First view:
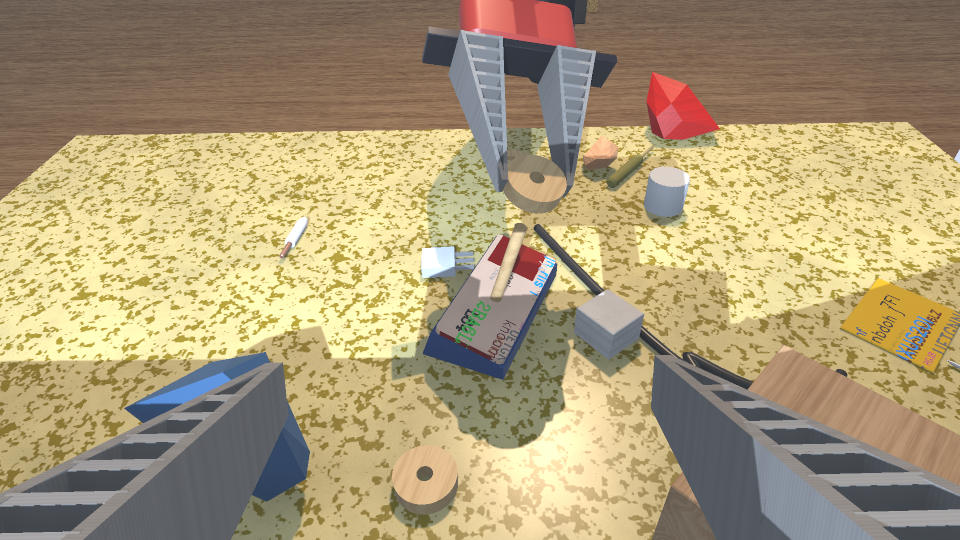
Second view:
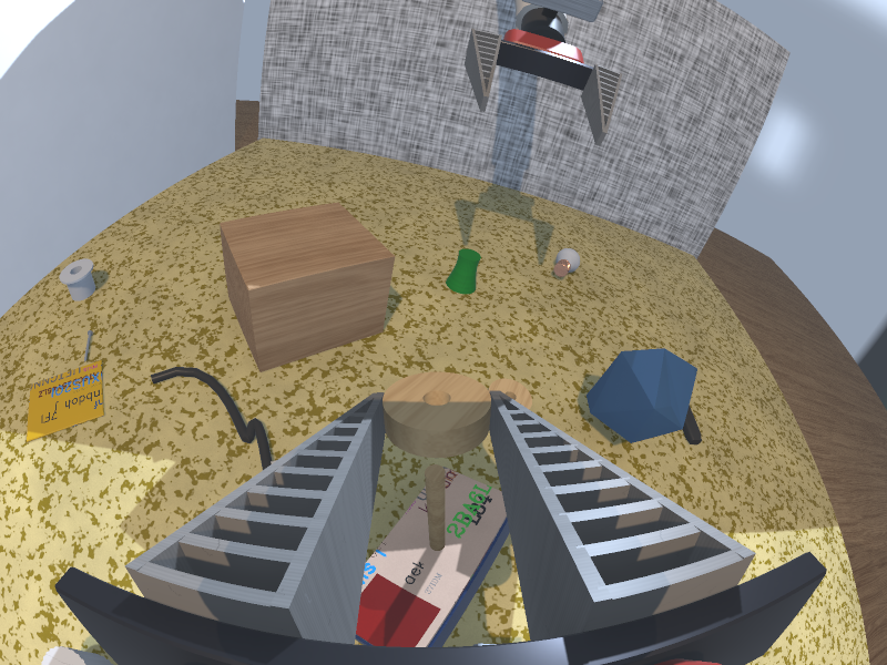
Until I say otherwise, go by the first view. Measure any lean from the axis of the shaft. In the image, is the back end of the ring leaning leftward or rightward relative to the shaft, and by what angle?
Rightward, 4°
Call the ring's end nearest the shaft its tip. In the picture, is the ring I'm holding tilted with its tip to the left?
Yes
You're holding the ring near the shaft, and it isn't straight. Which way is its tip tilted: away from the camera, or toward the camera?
away
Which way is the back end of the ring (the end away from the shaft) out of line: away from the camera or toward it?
Toward it
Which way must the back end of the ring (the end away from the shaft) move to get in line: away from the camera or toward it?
Away from the camera
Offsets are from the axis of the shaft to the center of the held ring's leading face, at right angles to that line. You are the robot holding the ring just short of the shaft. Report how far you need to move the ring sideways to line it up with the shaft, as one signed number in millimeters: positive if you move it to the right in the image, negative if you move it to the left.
+1.3 mm
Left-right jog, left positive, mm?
-1.3 mm
